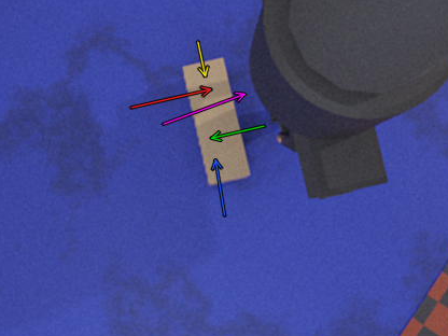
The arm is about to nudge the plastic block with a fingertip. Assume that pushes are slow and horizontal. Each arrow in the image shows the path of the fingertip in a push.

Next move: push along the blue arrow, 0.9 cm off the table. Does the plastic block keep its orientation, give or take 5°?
Yes.
